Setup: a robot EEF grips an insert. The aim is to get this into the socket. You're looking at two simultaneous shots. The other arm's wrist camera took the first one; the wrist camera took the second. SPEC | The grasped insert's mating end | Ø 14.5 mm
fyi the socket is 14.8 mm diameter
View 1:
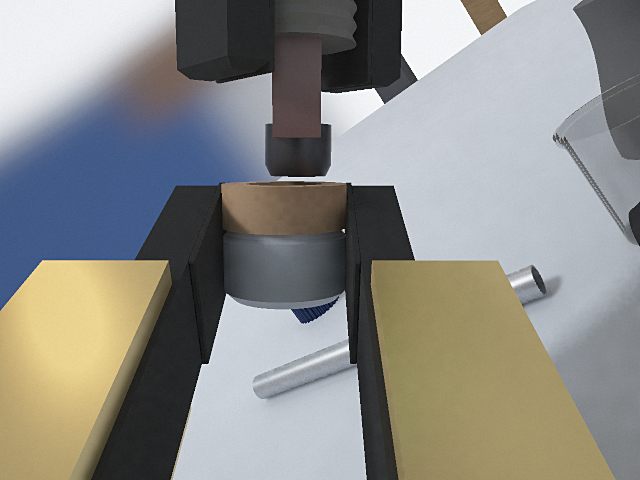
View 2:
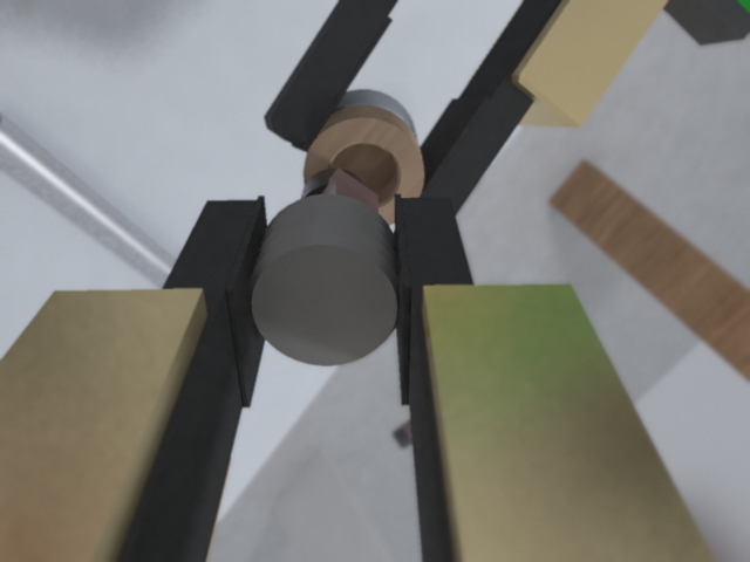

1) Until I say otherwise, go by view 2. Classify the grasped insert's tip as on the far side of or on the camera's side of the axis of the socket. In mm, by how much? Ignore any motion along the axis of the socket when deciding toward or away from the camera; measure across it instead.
4 mm to the far side

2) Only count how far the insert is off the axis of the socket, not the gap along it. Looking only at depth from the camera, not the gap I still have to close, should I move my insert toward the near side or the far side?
Toward the near side.

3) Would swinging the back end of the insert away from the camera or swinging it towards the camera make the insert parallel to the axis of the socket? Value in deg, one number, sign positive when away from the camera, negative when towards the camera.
0

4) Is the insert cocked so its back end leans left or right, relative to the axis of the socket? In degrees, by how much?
0°
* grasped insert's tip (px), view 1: (298,175)
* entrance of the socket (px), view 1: (284,183)
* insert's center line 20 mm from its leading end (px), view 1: (298,82)
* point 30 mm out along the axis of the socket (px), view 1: (283,34)
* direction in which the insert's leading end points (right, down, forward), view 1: [-0.01, 0.99, 0.15]
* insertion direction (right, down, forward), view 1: [0.00, 0.99, 0.15]
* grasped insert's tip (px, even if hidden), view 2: (335,195)
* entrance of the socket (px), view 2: (363,177)
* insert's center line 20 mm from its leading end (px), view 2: (331,238)
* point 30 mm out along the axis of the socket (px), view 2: (363,242)
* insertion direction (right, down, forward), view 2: [-0.02, -0.52, 0.85]
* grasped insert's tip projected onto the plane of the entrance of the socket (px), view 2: (336,193)
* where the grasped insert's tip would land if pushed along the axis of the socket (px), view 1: (298,182)
